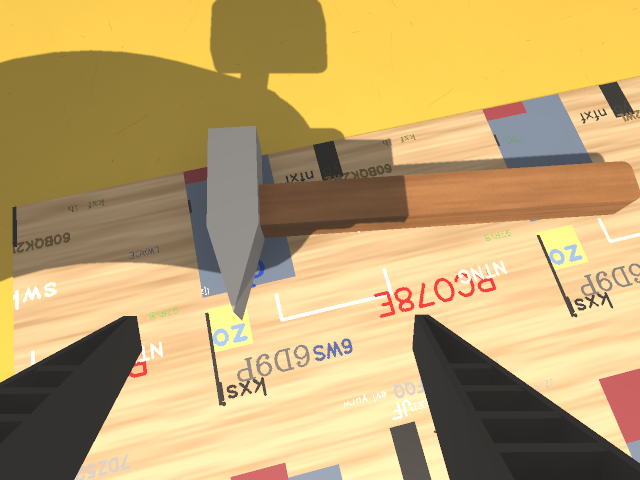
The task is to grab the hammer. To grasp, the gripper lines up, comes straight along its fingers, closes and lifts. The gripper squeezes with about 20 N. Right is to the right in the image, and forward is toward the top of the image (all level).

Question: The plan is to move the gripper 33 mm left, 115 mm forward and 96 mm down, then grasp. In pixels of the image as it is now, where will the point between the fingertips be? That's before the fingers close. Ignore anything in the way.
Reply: [238, 136]

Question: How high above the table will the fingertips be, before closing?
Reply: 17 mm

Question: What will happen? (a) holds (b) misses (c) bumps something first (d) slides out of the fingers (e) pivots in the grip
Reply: a
